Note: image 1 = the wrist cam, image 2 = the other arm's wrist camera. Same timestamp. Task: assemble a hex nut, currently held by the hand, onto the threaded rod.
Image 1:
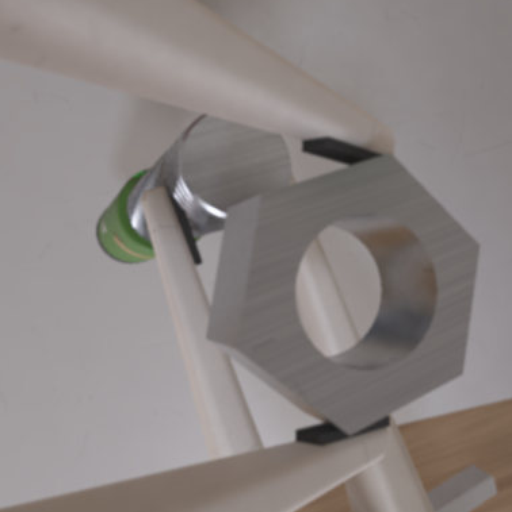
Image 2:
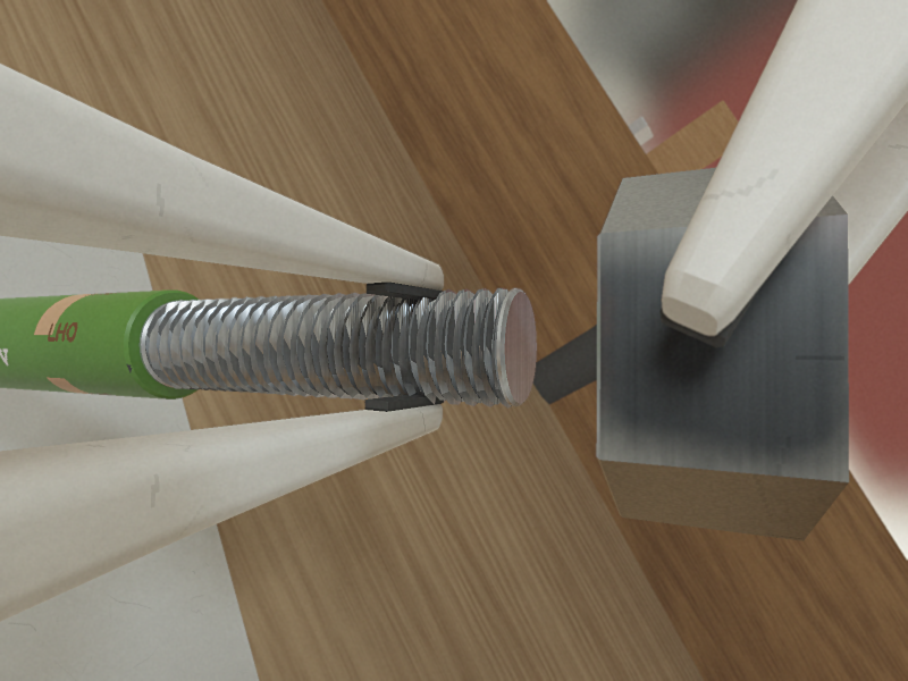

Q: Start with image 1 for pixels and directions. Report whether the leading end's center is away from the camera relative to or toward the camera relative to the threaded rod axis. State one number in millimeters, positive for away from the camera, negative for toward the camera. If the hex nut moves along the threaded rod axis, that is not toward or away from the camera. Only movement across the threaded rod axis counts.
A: +1.3
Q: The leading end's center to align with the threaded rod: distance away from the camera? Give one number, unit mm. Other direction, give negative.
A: -1.3
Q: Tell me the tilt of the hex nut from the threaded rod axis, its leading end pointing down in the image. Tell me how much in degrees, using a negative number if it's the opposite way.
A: 0
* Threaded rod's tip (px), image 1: (238, 163)
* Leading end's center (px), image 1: (321, 290)
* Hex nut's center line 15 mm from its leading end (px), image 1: (364, 291)
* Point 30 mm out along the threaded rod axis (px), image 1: (298, 124)
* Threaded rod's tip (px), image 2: (522, 347)
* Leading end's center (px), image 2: (619, 346)
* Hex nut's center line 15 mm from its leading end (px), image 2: (778, 348)
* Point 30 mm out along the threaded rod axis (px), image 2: (729, 349)
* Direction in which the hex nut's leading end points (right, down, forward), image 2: [-0.91, 0.00, 0.40]
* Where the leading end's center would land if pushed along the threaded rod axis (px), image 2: (468, 345)
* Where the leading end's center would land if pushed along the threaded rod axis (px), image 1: (284, 290)
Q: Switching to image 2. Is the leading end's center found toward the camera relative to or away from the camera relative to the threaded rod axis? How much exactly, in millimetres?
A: Toward, 23.2 mm
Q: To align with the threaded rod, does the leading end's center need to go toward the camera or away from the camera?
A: Away
